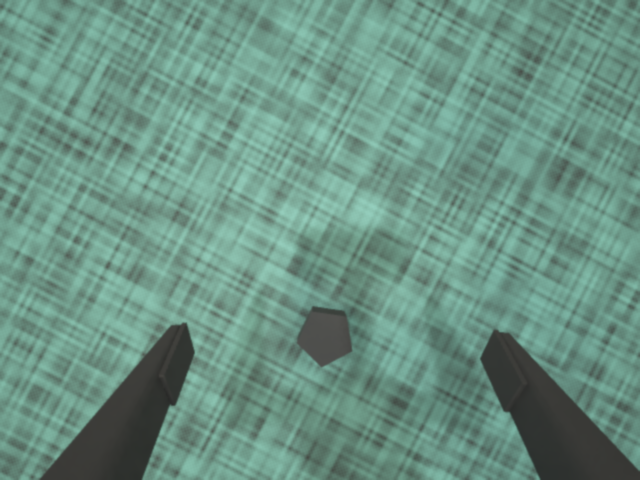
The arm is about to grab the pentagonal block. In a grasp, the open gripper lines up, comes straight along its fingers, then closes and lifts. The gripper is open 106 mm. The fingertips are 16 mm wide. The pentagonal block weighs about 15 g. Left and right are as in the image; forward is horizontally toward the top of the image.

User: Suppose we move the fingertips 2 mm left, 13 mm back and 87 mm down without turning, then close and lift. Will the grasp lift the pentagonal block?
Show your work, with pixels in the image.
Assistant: Open fingertips: (240, 318) and (411, 322)
Their height above the table: 26 mm
Way in: clear.
Between the pads: nothing. They close 2 mm short of it.
Answer: No.
